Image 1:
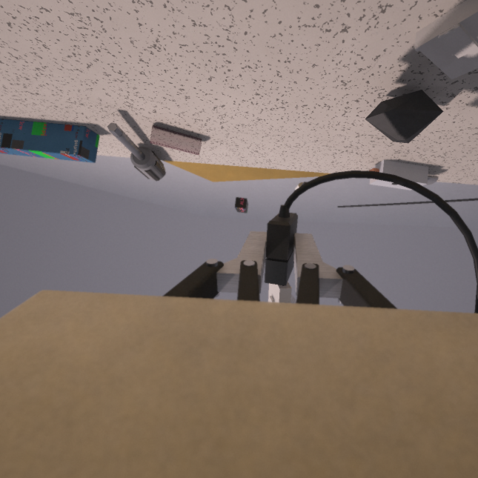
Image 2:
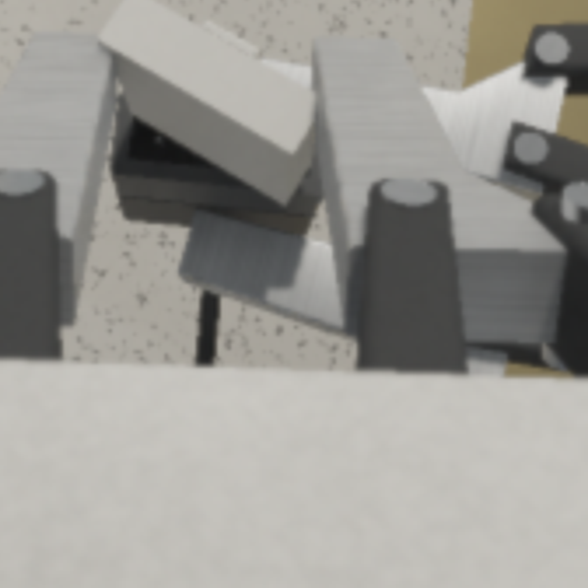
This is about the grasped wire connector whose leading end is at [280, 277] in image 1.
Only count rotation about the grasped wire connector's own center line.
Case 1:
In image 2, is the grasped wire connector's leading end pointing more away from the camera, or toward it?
Away
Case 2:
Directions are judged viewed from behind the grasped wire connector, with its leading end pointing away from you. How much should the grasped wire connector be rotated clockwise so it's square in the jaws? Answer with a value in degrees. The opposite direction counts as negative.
-31
